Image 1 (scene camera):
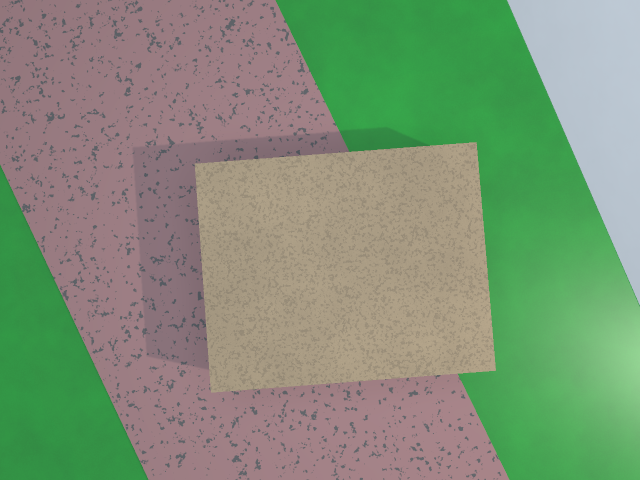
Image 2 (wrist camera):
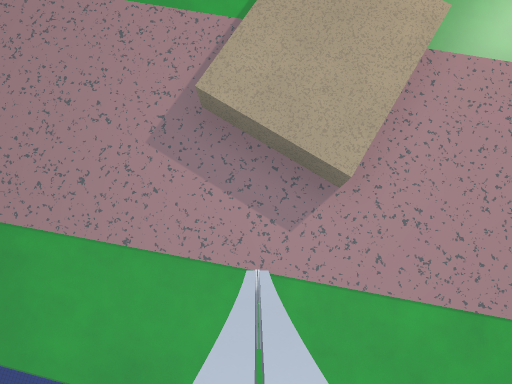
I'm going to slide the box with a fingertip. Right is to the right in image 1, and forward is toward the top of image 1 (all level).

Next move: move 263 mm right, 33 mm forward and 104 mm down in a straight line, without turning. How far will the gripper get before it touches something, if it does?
All the way
